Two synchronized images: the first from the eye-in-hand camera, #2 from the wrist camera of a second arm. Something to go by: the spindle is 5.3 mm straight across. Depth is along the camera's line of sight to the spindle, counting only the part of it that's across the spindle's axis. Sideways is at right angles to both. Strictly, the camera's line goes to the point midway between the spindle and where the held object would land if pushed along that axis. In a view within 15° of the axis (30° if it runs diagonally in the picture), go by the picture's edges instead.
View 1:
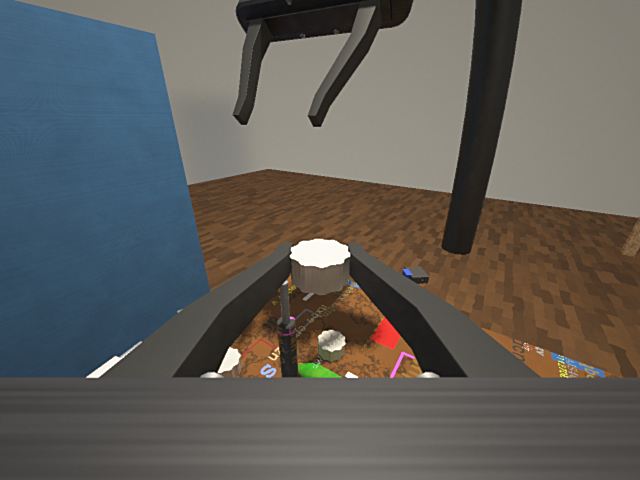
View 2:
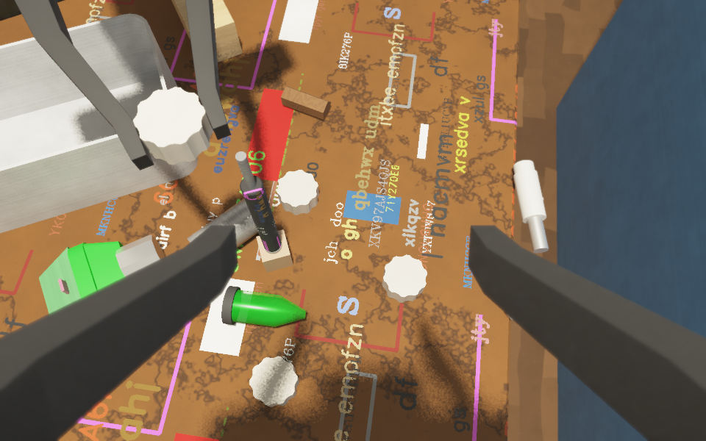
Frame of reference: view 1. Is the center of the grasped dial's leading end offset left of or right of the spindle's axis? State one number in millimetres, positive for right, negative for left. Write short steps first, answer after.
Leading end at [320, 277], spindle at [283, 282]
Gap along the axis ≈ 12.9 mm
Pushed straight on, it lands at [320, 297]
Its miss has a component of 36.0 px right
Scale that way ≈ 1.73 px/mm
Offset = 36.0 / 1.73 = 20.8 mm
=> 20.8
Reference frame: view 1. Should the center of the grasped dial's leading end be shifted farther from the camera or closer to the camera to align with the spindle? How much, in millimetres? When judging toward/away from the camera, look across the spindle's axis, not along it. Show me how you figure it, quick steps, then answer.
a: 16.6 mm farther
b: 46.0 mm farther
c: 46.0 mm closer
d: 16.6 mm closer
View 1: leading end at [320, 277], spindle at [283, 282]
View 2: leading end at [179, 135], spindle at [240, 156]
Let g be the gap along the axis, d the offset away from view 1's camera, and s the offset to the right in view 1
s ≈ 20.7 mm
In view 1 it looks 0.7 mm out along the axis: 0.83 g + 0.55 d - 0.04 s = 0.7
In view 2 it looks 17.7 mm out along the axis: 0.52 g - 0.84 d - 0.14 s = 17.7
Solving: g = 12.8 mm, d = -16.6 mm
=> a
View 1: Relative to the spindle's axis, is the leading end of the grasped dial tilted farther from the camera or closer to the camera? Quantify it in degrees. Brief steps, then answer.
Leading end at [320, 277]
10 mm back along its center line: [320, 261]
If it were straight, that would be at [320, 261]
The difference has a component of 0.0 px farther from the camera
At about 0.97 px/mm, that's 0.0 / 0.97 = 0.0 mm
Its top leans asin(0.0 / 10) = 0° that way
=> 0 degrees
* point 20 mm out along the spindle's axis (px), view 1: [281, 252]
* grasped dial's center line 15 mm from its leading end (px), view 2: [169, 116]
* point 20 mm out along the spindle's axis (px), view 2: [232, 133]
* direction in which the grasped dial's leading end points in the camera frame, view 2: [-0.01, 0.39, 0.92]
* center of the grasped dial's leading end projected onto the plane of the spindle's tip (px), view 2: [187, 149]
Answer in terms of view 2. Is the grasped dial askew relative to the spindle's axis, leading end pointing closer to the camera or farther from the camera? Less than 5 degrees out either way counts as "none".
none
